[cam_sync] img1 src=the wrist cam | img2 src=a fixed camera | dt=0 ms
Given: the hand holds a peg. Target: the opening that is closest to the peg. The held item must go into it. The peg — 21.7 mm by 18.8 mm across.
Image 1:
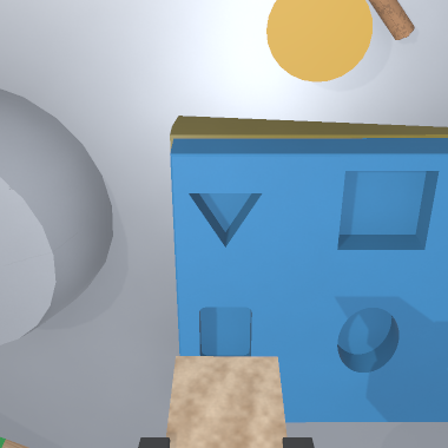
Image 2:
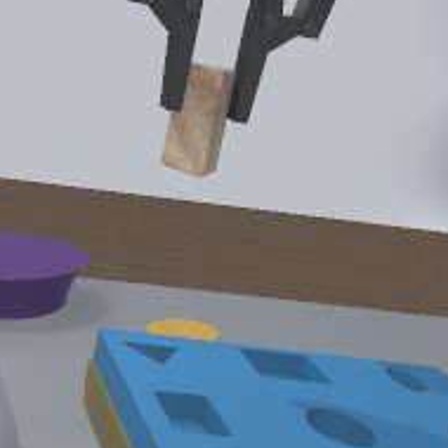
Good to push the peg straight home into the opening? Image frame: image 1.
Yes. It's lined up and straight, so guide it straight in.
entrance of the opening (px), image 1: x=225, y=212
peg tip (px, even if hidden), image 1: x=226, y=375
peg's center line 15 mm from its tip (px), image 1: x=226, y=436
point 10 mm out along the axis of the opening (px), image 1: x=225, y=227
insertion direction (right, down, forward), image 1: [0.00, -0.41, 0.91]
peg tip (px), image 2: x=192, y=171
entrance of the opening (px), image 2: x=153, y=351
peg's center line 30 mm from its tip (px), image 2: x=209, y=90
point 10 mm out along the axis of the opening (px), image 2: x=159, y=326
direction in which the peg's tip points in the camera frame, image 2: [-0.19, 0.95, 0.26]
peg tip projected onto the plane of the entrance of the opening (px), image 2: x=154, y=351
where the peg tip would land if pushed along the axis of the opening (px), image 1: x=225, y=212
